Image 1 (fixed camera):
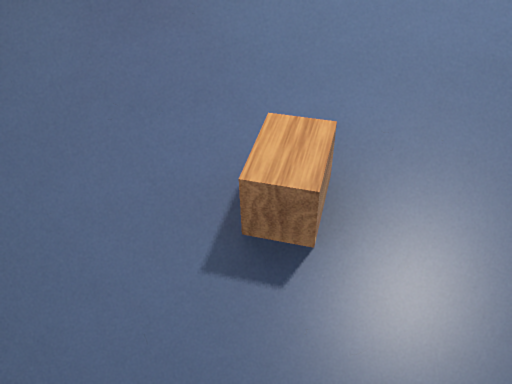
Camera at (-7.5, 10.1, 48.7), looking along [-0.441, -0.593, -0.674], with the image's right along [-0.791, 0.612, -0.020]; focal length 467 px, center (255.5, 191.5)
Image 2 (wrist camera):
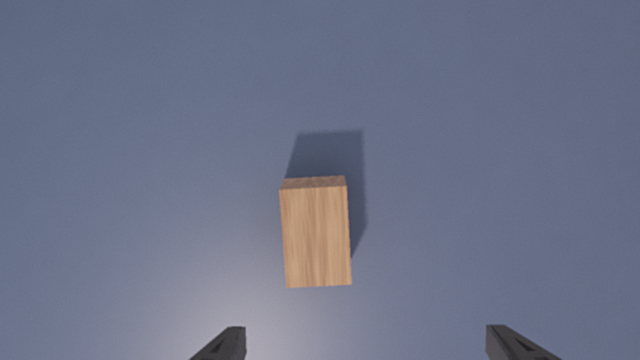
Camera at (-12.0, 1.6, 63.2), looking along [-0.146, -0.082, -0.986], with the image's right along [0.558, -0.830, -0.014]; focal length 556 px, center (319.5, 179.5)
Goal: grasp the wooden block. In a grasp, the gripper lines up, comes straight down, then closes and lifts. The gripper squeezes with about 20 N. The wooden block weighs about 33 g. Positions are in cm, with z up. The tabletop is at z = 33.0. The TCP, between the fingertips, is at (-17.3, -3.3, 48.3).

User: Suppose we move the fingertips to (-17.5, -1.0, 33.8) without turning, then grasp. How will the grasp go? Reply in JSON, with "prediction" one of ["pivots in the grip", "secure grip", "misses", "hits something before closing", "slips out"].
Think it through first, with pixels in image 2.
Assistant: Open fingertips: (246, 199) and (372, 198)
Their height above the table: 0.8 cm
Way in: clear.
The fingers overlap it by 2.6 cm from their tips.
Width at the pads: 3.3 cm
Once gripped, the pads press on it about 5° from head-on.
Weight: about 33 g
Center of mass: (316, 229), 1.5 cm horizontally from the middle of where it's gripped
The pads can hold that.
Answer: {"prediction": "secure grip"}

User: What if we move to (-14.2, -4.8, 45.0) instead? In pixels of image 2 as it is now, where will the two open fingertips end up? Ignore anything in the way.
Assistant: (346, 249) and (548, 247)
